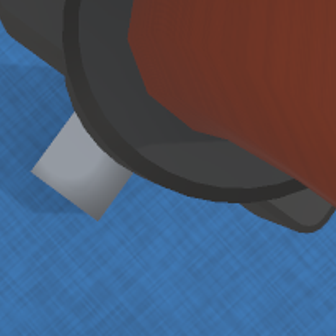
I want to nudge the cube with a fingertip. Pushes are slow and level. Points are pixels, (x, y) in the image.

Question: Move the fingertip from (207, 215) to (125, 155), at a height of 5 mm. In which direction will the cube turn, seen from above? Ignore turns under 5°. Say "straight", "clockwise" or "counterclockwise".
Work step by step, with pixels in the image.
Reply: In the image, it goes mostly left.
The center of mass is at (87, 161).
The push's line passes above the center of mass.
Pushing left, above the center of mass, turns it counterclockwise.
Answer: counterclockwise
